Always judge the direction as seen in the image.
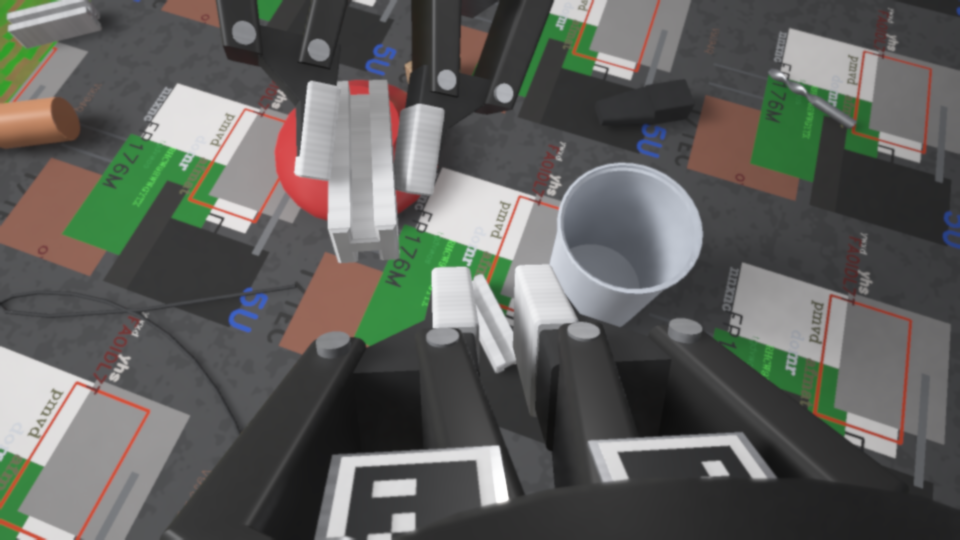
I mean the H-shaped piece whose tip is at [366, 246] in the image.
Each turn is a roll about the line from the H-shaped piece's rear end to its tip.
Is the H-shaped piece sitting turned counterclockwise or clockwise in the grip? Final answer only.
counterclockwise
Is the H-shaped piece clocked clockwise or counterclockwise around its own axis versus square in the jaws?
counterclockwise
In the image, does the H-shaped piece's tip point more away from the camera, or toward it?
toward
